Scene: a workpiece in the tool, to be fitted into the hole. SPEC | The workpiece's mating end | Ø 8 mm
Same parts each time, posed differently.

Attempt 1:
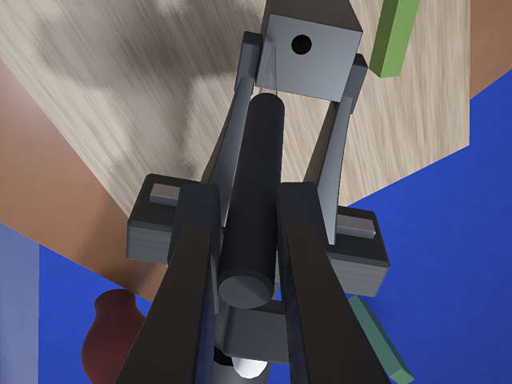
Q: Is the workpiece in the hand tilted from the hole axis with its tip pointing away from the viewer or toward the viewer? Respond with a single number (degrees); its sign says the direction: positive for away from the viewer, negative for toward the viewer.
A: -1.8

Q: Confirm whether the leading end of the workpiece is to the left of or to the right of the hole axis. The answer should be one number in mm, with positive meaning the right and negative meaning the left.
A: -12

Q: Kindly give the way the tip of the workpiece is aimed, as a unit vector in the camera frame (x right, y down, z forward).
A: [0.08, -0.62, 0.78]

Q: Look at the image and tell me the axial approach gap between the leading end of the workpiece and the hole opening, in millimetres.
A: 3

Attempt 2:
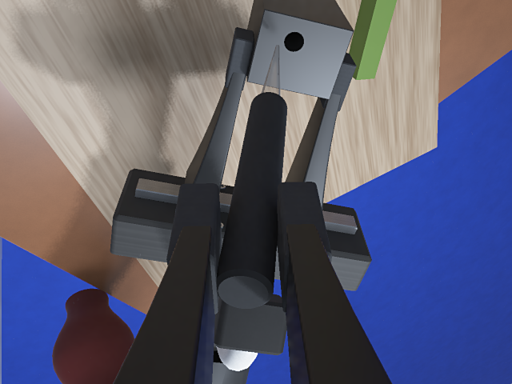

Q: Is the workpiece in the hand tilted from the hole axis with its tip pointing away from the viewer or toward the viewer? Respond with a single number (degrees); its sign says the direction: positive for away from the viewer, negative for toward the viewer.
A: -1.0

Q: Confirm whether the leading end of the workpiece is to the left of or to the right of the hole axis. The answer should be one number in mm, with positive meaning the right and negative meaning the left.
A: -7

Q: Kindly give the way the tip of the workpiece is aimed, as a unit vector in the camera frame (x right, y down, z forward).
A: [0.09, -0.62, 0.78]

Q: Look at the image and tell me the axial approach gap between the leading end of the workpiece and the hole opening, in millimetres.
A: 8

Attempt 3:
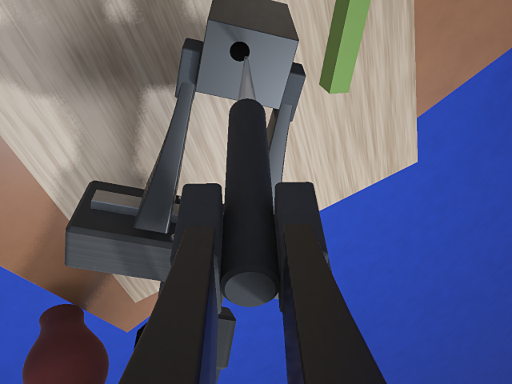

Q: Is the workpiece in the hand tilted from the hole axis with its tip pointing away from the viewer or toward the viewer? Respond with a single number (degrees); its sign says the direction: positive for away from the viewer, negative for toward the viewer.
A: -2.1

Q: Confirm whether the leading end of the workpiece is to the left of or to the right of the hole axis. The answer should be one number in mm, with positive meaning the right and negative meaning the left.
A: 3

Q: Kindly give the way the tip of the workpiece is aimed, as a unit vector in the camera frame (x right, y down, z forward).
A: [-0.02, -0.59, 0.81]

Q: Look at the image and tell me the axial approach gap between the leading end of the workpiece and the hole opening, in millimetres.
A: 5

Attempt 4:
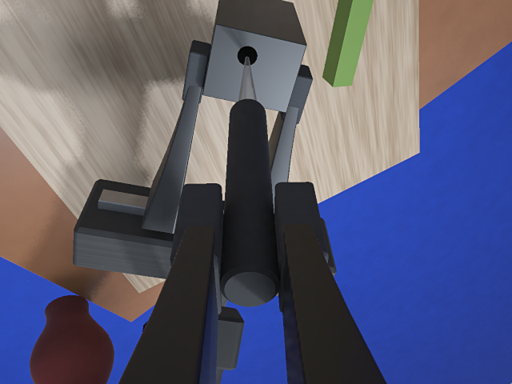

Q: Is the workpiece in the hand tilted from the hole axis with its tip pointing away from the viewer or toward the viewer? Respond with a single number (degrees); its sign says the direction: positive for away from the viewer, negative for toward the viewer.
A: 0.1

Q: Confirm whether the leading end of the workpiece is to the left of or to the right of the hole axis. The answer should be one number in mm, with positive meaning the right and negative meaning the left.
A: 0

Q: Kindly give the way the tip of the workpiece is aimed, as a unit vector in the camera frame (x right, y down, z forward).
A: [-0.02, -0.59, 0.81]

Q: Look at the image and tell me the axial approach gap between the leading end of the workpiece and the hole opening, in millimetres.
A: 3

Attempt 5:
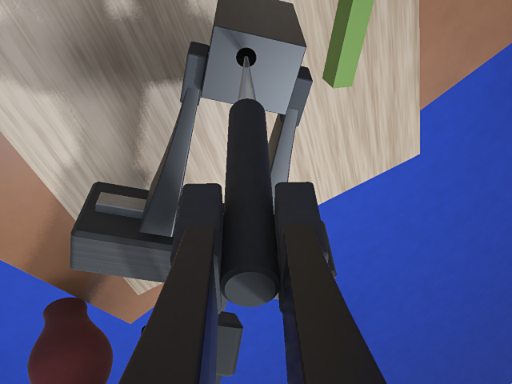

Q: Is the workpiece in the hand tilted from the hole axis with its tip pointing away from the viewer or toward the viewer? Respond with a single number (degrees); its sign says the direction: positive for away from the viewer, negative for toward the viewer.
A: 0.0

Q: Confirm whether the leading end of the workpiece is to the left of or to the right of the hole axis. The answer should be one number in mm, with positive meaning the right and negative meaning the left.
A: 0

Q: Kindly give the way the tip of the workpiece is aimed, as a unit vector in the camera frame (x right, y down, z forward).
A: [-0.02, -0.59, 0.81]

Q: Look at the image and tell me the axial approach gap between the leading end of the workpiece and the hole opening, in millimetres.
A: 0

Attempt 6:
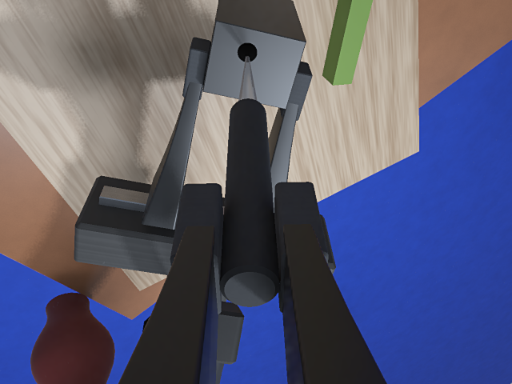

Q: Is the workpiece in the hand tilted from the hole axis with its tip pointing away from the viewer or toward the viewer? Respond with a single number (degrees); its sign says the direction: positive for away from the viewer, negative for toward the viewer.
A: 0.0

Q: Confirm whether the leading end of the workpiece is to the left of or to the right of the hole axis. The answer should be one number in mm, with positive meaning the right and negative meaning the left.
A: 0

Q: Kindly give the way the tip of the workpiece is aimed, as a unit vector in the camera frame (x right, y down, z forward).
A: [-0.02, -0.59, 0.81]

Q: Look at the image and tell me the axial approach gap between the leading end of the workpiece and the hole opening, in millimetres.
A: 6

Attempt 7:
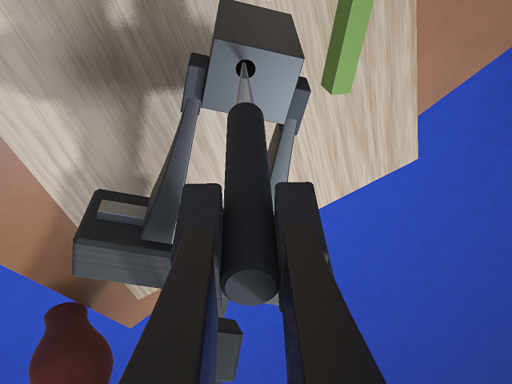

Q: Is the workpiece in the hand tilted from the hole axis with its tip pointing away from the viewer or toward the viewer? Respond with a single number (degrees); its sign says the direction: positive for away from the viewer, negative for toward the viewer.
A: 1.1

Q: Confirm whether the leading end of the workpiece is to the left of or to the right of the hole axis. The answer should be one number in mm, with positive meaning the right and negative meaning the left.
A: -1

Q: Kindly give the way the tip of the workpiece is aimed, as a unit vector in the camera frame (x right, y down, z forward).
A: [-0.03, -0.57, 0.82]

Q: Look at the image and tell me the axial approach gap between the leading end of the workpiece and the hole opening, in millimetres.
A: 1

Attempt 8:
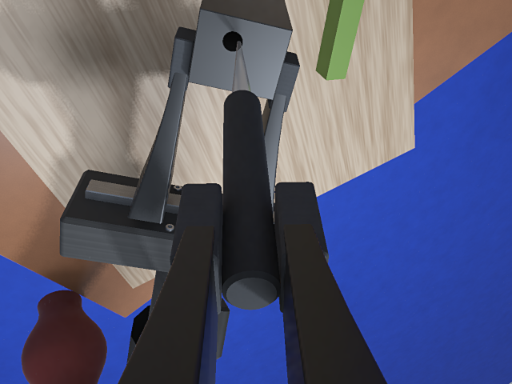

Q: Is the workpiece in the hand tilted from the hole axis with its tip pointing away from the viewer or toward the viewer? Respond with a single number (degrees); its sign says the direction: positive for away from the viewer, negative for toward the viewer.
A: -3.3

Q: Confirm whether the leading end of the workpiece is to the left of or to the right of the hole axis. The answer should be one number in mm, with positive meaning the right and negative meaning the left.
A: 3

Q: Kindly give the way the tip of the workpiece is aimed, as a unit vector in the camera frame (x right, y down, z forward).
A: [-0.05, -0.63, 0.77]

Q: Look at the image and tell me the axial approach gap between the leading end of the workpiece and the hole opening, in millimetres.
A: 5
